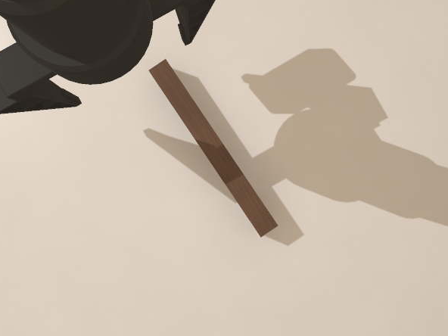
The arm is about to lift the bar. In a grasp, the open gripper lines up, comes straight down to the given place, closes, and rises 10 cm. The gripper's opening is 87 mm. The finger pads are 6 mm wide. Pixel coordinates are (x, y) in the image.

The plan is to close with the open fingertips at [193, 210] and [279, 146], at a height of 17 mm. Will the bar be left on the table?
No
